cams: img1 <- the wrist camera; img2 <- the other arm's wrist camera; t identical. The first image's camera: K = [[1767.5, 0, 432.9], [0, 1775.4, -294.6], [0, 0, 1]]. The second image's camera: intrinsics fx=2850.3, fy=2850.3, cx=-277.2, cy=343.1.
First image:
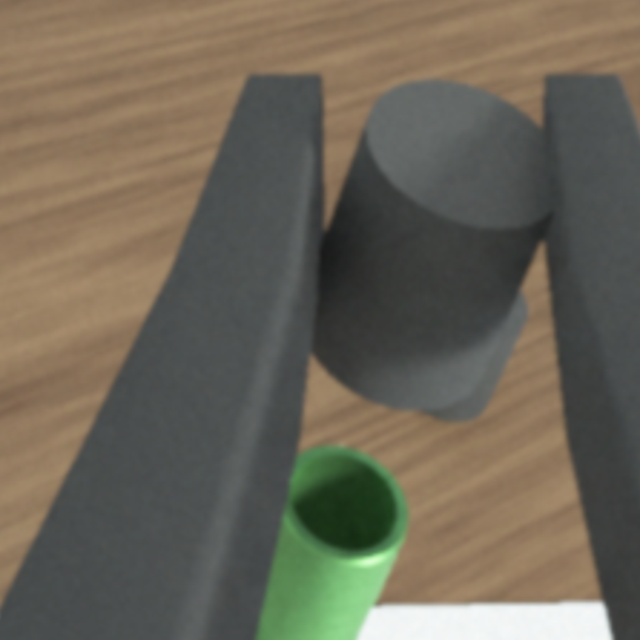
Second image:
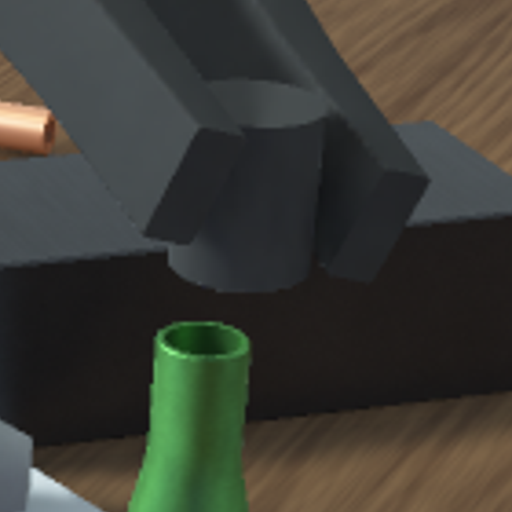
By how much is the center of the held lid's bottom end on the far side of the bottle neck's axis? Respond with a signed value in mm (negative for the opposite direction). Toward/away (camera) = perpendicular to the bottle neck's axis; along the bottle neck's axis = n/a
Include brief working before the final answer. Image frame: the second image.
The second image: bottom at (238, 266), bottle neck at (203, 339)
The first image: bottom at (392, 332), bottle neck at (344, 501)
Let g be the gap along the axis, d the offset away from the second image's camera, and s the offset to the right in the second image
s ≈ 3.0 mm
In the second image it looks 8.0 mm out along the axis: 0.91 g + 0.41 d = 8.0
In the first image it looks 12.0 mm out along the axis: 0.66 g - 0.73 d + 0.17 s = 12.0
Solving: g = 11.3 mm, d = -5.5 mm
Answer: -5.5
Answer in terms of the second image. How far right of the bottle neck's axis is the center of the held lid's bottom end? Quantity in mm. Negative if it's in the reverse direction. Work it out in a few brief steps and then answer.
Bottom at (238, 266), bottle neck at (203, 339)
Gap along the axis ≈ 11.2 mm
Pushed straight on, it lands at (229, 363)
Its miss has a component of 27.9 px right
Scale that way ≈ 9.38 px/mm
Offset = 27.9 / 9.38 = 3.0 mm
Answer: 3.0
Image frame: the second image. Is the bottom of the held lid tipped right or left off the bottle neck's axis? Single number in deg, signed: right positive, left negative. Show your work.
Bottom at (238, 266)
10 mm back along its center line: (246, 178)
If it were straight, that would be at (245, 178)
The difference has a component of 0.7 px right
At about 9.75 px/mm, that's 0.7 / 9.75 = 0.1 mm
Its tail end leans asin(0.1 / 10) = 1° that way, so its bottom points left
Answer: -1
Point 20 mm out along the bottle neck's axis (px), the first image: (425, 312)
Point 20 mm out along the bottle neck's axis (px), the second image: (218, 168)
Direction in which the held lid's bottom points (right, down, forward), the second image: [-0.01, 0.91, 0.41]
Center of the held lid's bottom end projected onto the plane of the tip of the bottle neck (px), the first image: (350, 433)
